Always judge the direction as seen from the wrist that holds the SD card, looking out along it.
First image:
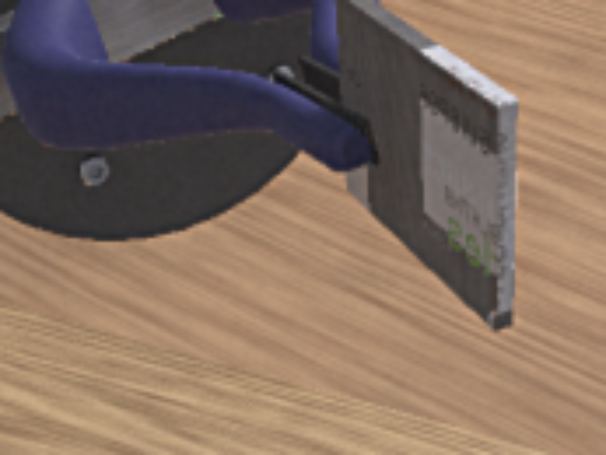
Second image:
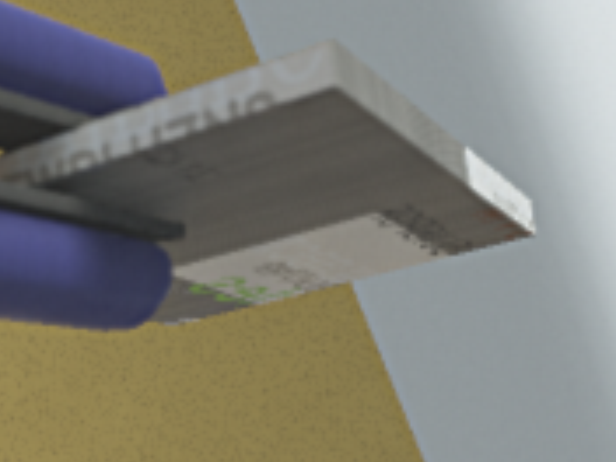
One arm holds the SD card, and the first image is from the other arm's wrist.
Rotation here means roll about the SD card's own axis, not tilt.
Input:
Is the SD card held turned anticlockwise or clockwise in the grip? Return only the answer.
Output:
anticlockwise

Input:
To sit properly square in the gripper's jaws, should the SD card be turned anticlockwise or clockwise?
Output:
clockwise
